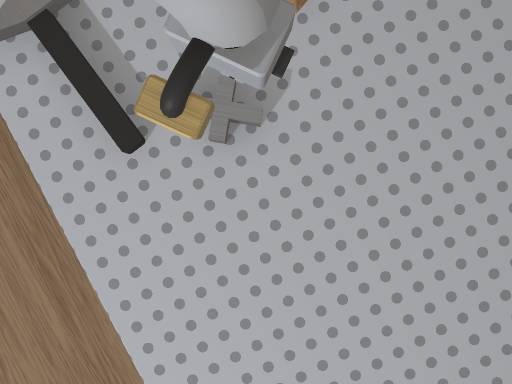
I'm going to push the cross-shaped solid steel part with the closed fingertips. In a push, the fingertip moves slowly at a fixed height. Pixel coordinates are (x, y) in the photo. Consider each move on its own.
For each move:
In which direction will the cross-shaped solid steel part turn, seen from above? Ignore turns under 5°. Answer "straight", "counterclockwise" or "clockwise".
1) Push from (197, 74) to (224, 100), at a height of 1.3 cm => clockwise
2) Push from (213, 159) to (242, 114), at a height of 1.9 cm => counterclockwise
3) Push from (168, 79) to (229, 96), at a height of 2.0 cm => clockwise
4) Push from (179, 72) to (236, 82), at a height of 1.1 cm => clockwise
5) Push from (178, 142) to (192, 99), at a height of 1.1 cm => clockwise
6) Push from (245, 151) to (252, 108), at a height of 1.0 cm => counterclockwise
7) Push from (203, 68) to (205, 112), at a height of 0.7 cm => counterclockwise
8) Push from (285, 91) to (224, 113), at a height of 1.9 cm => clockwise
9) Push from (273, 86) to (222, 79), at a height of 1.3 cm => counterclockwise
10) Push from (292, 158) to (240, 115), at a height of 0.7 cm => counterclockwise
